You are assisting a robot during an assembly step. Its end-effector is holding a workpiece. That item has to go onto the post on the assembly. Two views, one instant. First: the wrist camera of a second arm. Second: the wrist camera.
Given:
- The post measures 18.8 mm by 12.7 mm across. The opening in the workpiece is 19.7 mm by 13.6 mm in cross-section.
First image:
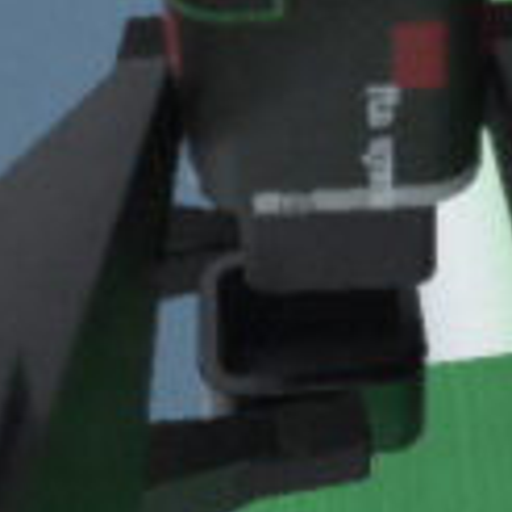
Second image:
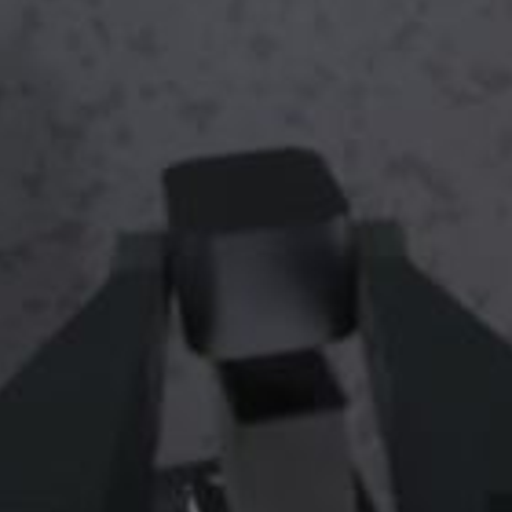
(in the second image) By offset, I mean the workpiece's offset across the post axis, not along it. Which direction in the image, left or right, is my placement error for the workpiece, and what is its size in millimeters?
Left, 1 mm

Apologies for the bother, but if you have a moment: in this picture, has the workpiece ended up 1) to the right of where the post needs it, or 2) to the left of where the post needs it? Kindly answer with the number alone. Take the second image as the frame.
2

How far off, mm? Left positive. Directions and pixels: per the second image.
1 mm

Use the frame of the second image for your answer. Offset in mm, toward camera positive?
4 mm

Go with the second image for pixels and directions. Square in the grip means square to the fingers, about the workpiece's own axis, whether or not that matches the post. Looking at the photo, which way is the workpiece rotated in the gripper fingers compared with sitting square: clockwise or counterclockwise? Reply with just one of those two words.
counterclockwise

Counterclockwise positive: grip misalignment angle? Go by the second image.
+7.2°

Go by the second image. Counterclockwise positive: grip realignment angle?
-7.2°

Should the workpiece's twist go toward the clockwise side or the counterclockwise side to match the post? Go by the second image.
counterclockwise

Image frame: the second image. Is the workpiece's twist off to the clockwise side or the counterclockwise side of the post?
clockwise

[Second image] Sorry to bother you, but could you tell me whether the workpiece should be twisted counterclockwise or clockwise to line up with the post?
Counterclockwise
